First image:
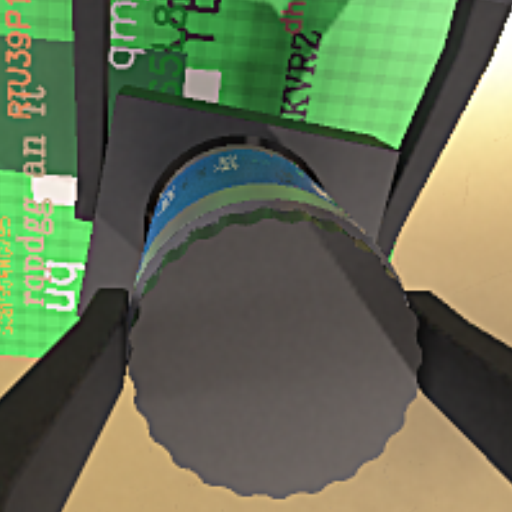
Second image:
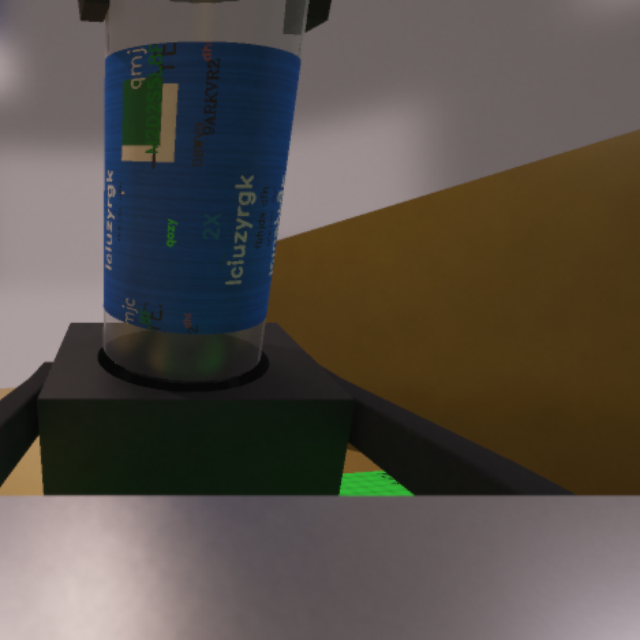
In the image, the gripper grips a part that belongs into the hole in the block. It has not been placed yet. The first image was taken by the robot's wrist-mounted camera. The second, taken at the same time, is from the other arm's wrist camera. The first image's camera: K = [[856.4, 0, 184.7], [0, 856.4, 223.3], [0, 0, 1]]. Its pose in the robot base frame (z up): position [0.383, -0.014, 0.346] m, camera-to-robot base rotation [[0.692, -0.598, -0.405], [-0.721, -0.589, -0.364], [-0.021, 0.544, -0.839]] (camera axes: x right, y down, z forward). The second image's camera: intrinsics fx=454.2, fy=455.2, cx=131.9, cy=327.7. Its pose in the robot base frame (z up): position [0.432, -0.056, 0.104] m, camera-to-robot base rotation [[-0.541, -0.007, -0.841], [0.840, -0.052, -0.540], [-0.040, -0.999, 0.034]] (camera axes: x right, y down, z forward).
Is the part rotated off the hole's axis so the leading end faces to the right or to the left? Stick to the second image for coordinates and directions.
left
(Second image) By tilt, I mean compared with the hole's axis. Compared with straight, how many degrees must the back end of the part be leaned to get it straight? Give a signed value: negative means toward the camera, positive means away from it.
+2°
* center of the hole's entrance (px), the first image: (237, 228)
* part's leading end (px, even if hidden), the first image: (239, 230)
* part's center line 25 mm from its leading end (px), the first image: (243, 246)
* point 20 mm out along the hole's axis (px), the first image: (241, 243)
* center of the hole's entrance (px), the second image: (181, 354)
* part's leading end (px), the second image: (180, 350)
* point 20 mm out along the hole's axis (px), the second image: (183, 304)
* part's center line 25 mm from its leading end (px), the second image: (184, 287)
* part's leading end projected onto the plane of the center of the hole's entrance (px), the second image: (180, 354)
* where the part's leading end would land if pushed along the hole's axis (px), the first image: (238, 229)
